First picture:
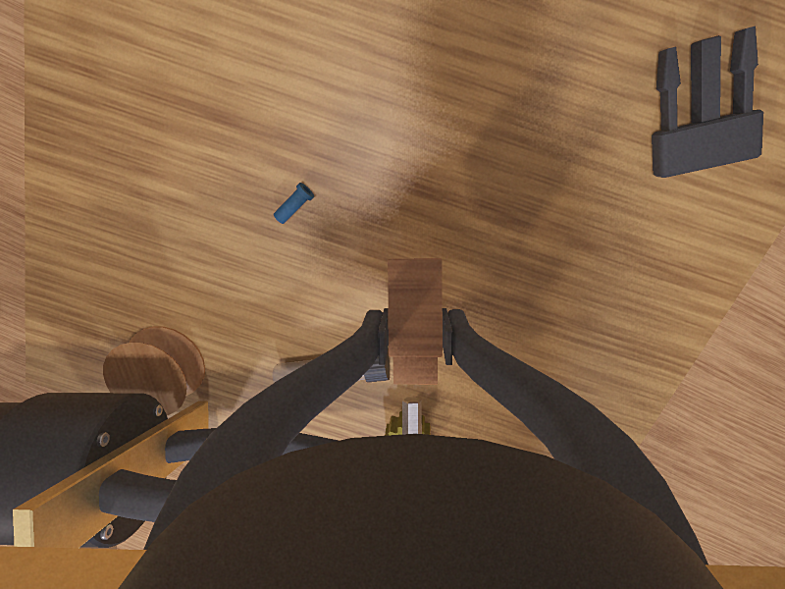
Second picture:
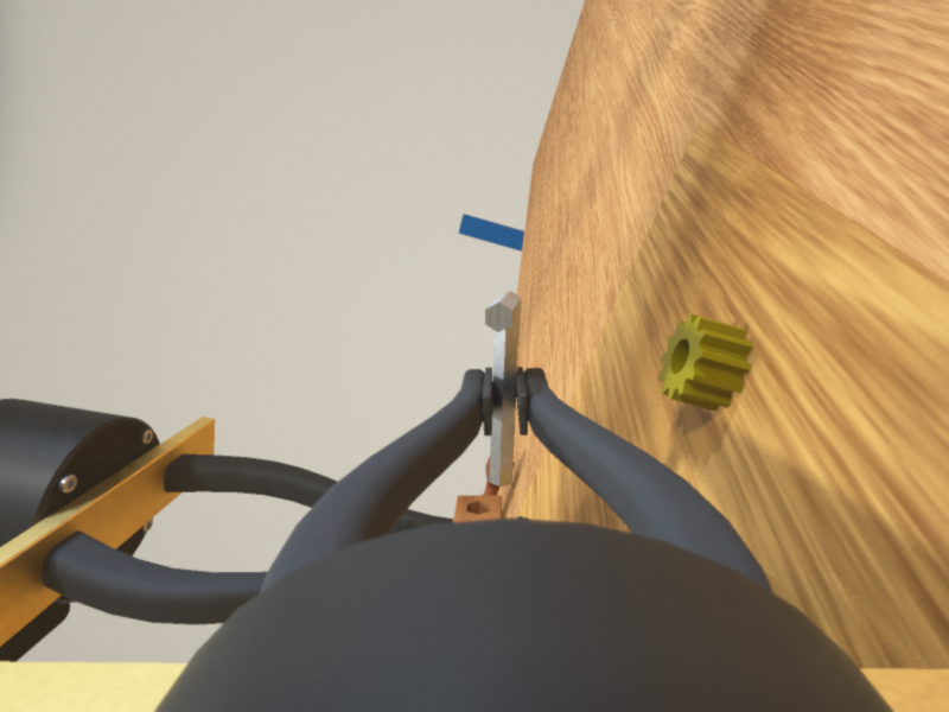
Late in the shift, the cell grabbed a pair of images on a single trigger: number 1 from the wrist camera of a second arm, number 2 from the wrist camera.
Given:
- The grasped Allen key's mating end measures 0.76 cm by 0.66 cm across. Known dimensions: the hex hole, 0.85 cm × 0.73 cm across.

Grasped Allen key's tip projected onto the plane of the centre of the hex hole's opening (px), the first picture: [411, 374]
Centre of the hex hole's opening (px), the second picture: [478, 507]
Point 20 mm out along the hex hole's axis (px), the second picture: [477, 448]
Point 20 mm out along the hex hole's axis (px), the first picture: [415, 432]
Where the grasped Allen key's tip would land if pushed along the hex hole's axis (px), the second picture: [501, 510]
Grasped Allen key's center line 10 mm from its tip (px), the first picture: [412, 424]

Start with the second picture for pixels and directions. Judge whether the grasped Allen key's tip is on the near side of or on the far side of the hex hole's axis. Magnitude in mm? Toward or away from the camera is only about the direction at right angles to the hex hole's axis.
Near side, 1.6 mm

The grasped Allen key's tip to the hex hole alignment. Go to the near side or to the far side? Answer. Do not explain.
Far side

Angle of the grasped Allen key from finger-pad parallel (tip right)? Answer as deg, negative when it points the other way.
-4
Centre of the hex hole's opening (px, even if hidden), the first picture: [415, 379]

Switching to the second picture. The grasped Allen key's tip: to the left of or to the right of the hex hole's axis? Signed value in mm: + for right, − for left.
7.0

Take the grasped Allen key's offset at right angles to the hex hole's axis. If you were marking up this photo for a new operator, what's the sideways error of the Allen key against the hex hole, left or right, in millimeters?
Right, 7.0 mm
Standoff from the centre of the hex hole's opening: 9.8 mm

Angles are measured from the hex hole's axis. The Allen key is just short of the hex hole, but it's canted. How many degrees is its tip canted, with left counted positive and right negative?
+3°
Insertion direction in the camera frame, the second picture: [0.02, 0.97, 0.24]
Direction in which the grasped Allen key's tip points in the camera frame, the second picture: [-0.03, 0.97, 0.25]

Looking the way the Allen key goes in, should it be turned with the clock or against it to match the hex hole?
Against it

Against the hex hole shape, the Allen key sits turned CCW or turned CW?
CW
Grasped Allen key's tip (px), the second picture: [500, 481]
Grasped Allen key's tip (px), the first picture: [411, 399]
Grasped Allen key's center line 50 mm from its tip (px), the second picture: [507, 320]
